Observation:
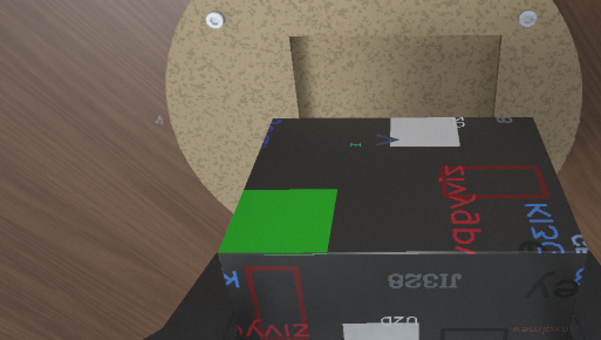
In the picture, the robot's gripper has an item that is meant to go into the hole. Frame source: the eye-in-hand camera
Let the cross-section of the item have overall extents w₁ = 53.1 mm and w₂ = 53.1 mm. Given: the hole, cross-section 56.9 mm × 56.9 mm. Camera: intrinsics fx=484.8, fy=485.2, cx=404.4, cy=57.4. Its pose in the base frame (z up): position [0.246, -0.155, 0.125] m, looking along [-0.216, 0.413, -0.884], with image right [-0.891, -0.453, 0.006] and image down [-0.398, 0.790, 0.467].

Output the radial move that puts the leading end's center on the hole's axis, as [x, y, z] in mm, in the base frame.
[1.7, 0.8, 0.0]

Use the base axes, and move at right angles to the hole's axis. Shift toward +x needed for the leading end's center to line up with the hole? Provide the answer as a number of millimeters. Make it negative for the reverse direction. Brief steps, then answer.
Move to the right ≈ -1.9 mm, along [-0.90, -0.44, 0.00]
Move away from the viewer ≈ 0.0 mm, along [-0.44, 0.90, 0.00]
x: -1.9 × -0.9 + 0.0 × -0.44 = 1.7 mm
=> 1.7

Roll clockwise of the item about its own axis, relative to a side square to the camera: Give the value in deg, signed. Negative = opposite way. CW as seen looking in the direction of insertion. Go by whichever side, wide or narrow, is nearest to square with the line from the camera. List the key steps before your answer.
Across its leading end, its midline runs from (287, 213) to (518, 211)
Square to the camera, that would run from (287, 213) to (518, 212)
So it's rolled about 0°
=> 0

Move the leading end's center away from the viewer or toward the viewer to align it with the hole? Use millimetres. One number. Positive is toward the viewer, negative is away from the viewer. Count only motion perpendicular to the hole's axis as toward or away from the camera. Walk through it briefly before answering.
Leading end at (403, 212), hole at (396, 123)
Gap along the axis ≈ 35.0 mm
Pushed straight in, it lands at (402, 123)
Its miss has a component of 0.1 px away from the viewer
Scale that way ≈ 2.8 px/mm
Offset = 0.1 / 2.8 = 0.0 mm
=> 0.0

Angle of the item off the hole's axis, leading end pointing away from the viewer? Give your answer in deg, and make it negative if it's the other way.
0

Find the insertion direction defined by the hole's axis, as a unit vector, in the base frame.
[0.00, 0.00, -1.00]
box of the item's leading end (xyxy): [273, 116, 532, 289]
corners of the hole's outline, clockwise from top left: (288, 36), (502, 35), (485, 195), (308, 196)
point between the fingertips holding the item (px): (403, 279)
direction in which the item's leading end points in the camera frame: [-0.01, -0.47, 0.88]
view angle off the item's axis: 45 degrees
